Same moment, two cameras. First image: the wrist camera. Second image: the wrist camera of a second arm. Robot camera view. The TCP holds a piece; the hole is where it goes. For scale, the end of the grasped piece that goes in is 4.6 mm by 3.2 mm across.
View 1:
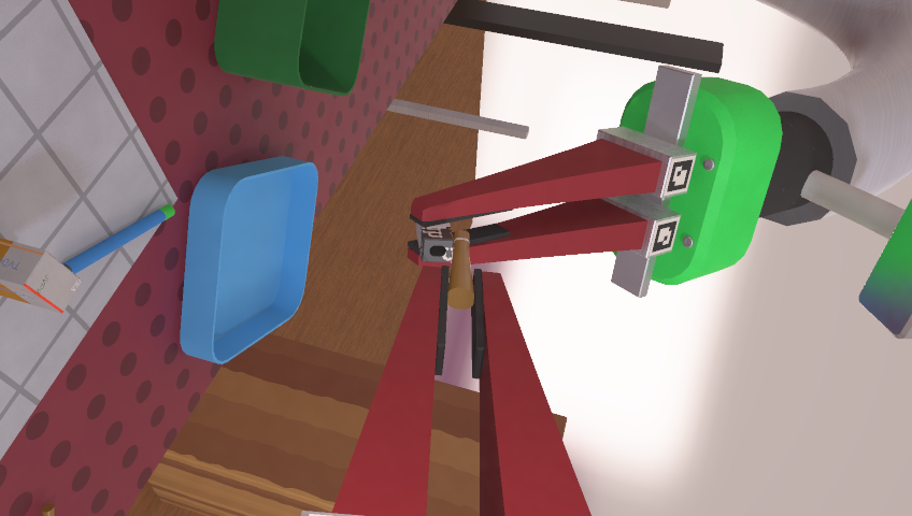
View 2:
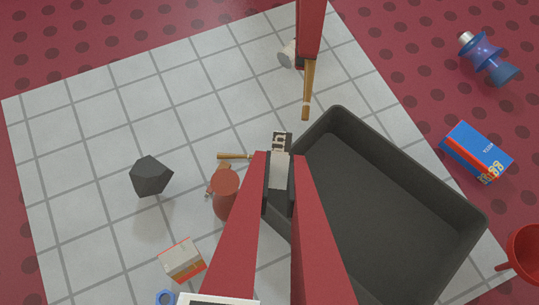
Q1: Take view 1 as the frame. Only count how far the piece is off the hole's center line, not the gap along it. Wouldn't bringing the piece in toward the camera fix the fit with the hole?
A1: No
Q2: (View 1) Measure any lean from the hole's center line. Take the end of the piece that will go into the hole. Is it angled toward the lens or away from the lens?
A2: Away from the lens
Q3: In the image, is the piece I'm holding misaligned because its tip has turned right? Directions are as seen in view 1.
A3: Yes
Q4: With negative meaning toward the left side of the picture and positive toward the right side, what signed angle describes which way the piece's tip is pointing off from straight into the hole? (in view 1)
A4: +7°
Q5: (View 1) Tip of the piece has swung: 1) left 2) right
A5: 2
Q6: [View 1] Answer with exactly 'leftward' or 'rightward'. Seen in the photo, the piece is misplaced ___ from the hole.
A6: rightward
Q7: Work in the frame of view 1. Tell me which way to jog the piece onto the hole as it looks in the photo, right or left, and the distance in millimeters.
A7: Left, 8 millimeters
